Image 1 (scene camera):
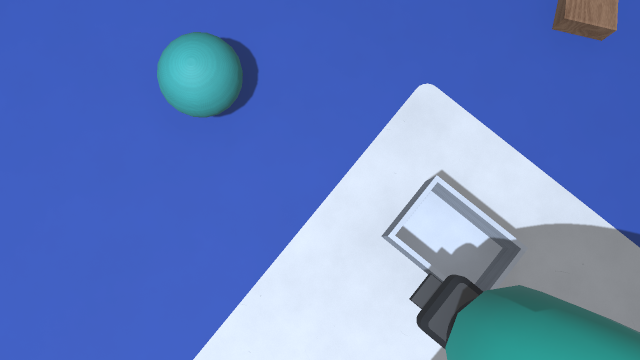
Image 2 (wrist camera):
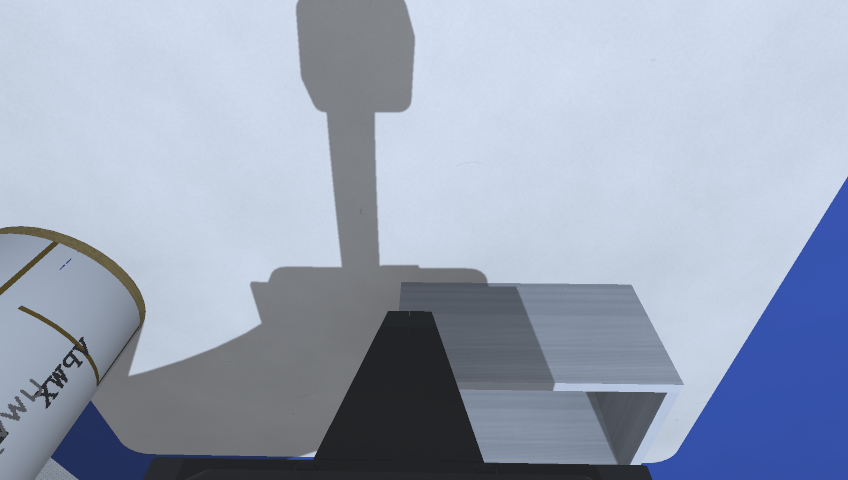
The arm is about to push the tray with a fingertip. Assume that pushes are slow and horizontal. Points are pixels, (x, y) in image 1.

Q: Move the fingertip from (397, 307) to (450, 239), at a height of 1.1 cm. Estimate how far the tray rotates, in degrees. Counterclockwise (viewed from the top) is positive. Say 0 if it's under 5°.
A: 0
